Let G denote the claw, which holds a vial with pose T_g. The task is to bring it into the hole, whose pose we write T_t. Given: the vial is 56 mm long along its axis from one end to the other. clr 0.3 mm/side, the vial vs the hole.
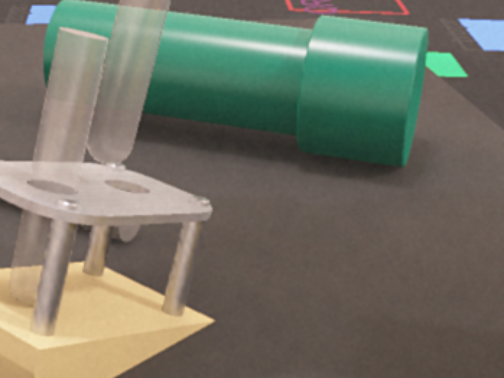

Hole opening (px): [127, 186]
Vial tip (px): [104, 162]
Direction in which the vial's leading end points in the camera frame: [-0.27, 0.90, 0.34]
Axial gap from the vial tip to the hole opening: 5.3 mm
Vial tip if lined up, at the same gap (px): [132, 162]
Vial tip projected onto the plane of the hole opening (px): [98, 186]
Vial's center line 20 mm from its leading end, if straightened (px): [124, 68]
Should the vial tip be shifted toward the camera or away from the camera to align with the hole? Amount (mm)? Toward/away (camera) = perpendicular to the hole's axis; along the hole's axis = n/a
6.9 mm away
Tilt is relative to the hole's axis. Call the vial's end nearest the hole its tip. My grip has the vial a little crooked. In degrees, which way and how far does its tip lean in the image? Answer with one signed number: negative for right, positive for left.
2°
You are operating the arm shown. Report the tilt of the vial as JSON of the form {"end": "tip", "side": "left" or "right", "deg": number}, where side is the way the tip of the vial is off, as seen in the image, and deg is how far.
{"end": "tip", "side": "left", "deg": 2}
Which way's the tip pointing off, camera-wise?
Away from the camera.
